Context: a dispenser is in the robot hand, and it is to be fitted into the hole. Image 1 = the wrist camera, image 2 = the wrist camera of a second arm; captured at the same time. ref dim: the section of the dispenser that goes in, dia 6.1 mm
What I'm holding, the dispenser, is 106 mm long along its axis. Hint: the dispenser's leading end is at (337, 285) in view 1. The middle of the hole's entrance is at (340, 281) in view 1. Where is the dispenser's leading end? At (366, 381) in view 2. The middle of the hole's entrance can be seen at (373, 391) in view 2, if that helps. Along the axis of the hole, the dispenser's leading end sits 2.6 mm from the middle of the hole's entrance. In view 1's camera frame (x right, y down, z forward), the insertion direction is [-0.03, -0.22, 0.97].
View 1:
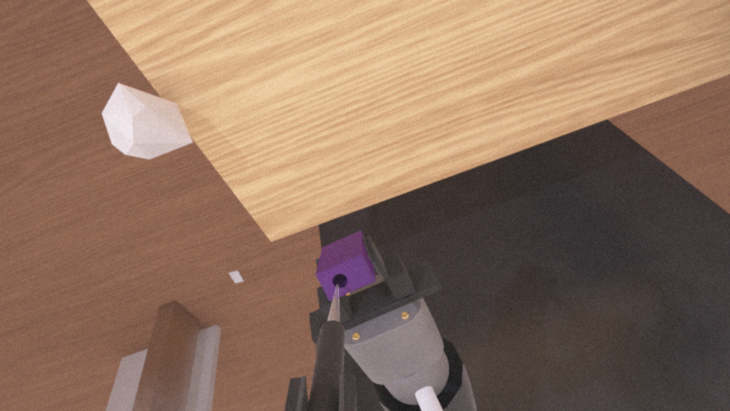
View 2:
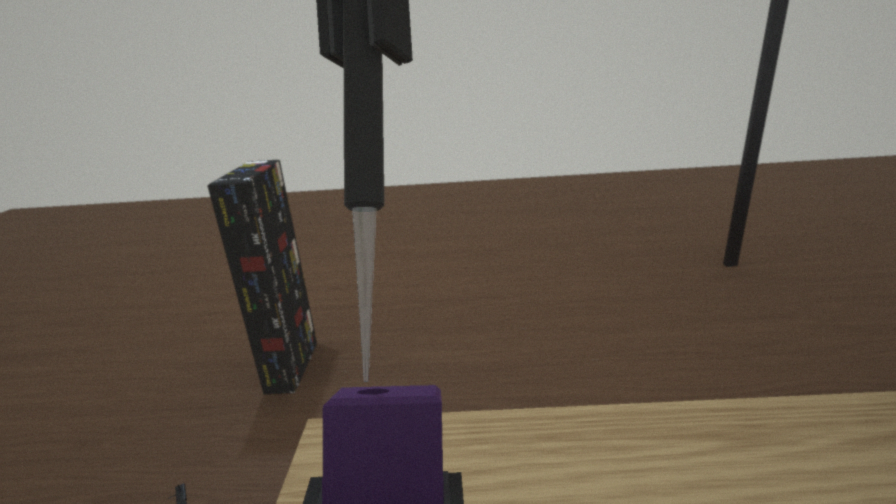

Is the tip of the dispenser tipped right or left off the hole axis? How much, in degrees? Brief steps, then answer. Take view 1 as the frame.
Tip at (337, 285)
50 mm back along its center line: (331, 339)
If it were straight, that would be at (332, 338)
The difference has a component of 0.5 px left
At about 2.52 px/mm, that's 0.5 / 2.52 = 0.2 mm
Its back end leans asin(0.2 / 50) = 0° that way
So: 0°
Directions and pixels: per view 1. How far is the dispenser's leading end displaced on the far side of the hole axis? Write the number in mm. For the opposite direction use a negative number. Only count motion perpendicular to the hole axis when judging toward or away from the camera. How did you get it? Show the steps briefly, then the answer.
View 1: tip at (337, 285), hole at (340, 281)
View 2: tip at (366, 381), hole at (373, 391)
Let g be the gap along the axis, d the offset away from view 1's camera, and s the offset to the right in view 1
s ≈ -1.1 mm
In view 1 it looks 2.4 mm out along the axis: 0.41 g + 0.91 d + 0.01 s = 2.4
In view 2 it looks 2.5 mm out along the axis: 0.98 g - 0.14 d - 0.1 s = 2.5
Solving: g = 2.6 mm, d = 1.5 mm
So: +1.5
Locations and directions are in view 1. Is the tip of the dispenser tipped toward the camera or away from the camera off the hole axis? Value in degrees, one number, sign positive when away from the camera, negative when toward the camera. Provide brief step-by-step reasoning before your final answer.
Tip at (337, 285)
50 mm back along its center line: (331, 339)
If it were straight, that would be at (332, 338)
The difference has a component of 0.7 px away from the camera
At about 2.26 px/mm, that's 0.7 / 2.26 = 0.3 mm
Its back end leans asin(0.3 / 50) = 0° that way
So: 0
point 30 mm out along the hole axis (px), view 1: (337, 308)
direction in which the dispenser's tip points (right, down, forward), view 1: [-0.02, -0.23, 0.97]
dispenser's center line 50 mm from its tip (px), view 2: (364, 183)
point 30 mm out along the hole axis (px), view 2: (372, 270)
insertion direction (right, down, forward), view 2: [0.02, 0.99, -0.10]
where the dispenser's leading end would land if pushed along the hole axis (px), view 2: (366, 392)
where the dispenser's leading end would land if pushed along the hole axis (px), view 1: (337, 283)
